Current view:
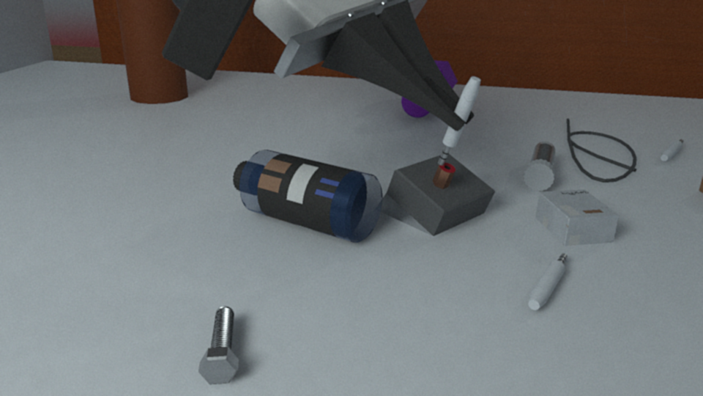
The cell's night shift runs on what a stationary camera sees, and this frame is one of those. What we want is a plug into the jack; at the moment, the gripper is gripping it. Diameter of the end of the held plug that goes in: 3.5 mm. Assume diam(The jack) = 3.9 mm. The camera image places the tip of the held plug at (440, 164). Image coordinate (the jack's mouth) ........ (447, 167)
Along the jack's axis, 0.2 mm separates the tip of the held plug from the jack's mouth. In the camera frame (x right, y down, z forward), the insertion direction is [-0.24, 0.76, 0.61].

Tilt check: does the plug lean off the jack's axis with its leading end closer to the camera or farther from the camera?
closer
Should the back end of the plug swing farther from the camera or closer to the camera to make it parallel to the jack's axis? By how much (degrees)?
4 degrees closer
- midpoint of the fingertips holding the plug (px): (466, 123)
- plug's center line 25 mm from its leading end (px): (456, 126)
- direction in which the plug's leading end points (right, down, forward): [-0.26, 0.79, 0.56]
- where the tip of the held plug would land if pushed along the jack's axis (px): (440, 164)
